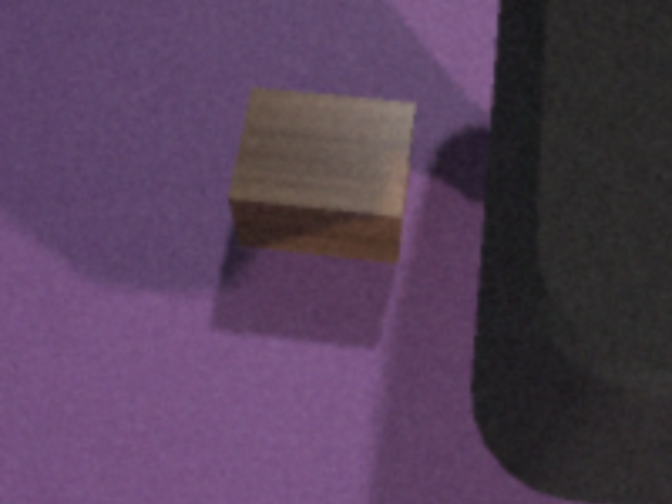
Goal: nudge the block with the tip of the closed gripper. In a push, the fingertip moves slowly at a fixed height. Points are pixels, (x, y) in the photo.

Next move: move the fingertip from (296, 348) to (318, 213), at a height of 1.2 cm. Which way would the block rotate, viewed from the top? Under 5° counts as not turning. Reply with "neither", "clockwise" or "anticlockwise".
neither
